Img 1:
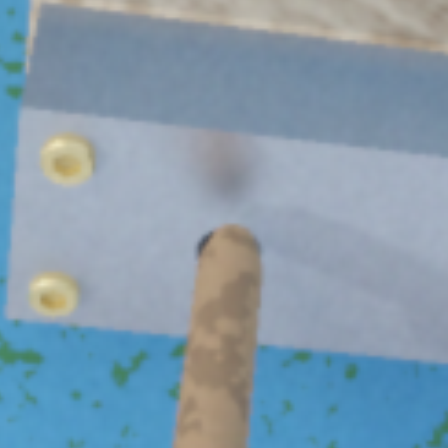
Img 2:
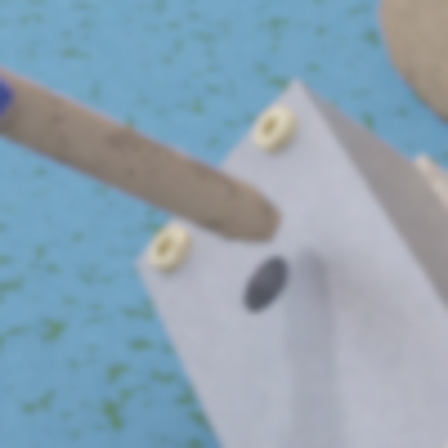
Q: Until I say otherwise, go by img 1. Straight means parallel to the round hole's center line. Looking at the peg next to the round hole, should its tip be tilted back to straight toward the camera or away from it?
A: Its tip should be tilted back away from the camera.
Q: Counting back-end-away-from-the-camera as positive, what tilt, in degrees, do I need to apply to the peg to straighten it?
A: -8 degrees
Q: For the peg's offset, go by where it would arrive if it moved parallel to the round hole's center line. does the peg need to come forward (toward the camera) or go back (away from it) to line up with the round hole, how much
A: back, 5.9 mm
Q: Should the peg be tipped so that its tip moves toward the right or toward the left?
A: Its tip should move toward the left.
